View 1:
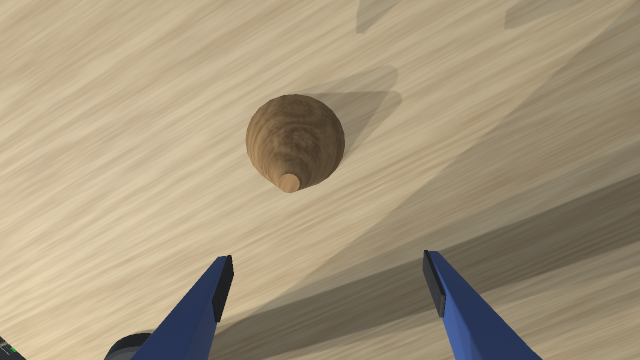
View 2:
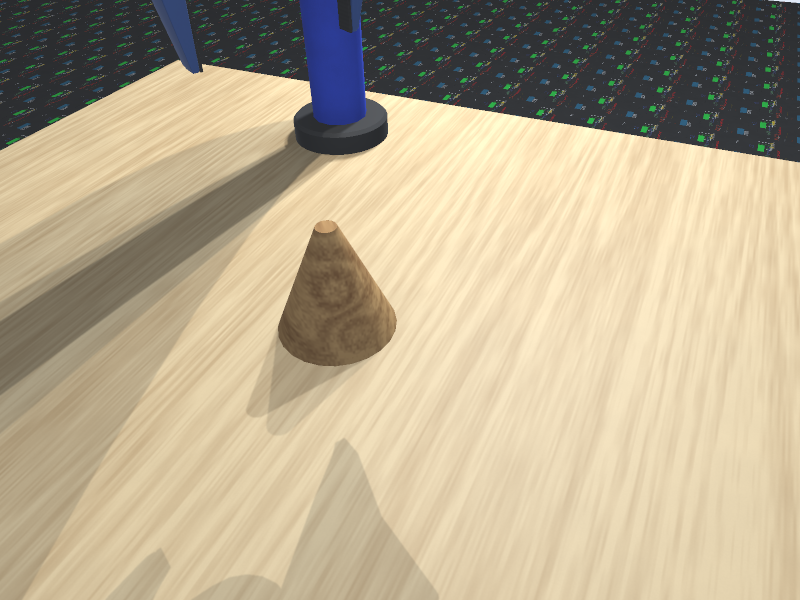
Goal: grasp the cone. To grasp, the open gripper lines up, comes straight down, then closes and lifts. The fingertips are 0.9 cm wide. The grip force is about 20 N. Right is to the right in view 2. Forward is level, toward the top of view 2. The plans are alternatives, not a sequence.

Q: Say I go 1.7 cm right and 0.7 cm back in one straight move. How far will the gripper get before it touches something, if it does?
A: All the way

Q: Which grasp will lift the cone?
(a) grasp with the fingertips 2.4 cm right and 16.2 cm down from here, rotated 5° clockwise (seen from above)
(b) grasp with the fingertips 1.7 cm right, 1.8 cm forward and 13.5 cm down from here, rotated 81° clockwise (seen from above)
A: (b)

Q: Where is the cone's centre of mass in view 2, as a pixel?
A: [334, 296]
